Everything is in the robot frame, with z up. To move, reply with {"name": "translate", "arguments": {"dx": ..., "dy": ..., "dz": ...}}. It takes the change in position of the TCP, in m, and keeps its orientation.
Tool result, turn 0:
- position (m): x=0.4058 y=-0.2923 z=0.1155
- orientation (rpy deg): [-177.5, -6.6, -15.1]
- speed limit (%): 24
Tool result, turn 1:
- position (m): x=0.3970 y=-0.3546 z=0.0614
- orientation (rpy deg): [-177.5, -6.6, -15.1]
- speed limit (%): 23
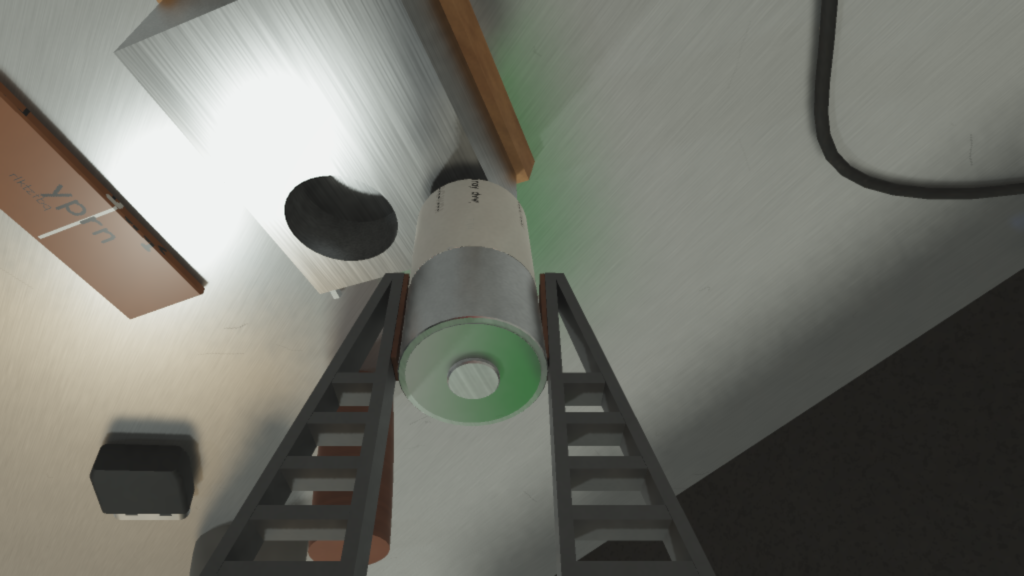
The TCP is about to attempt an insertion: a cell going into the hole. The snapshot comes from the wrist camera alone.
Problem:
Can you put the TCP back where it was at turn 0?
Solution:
{"name": "translate", "arguments": {"dx": 0.0088, "dy": 0.0623, "dz": 0.0541}}
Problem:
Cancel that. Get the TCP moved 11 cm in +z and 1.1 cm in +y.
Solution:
{"name": "translate", "arguments": {"dx": 0.0000, "dy": 0.0110, "dz": 0.1100}}
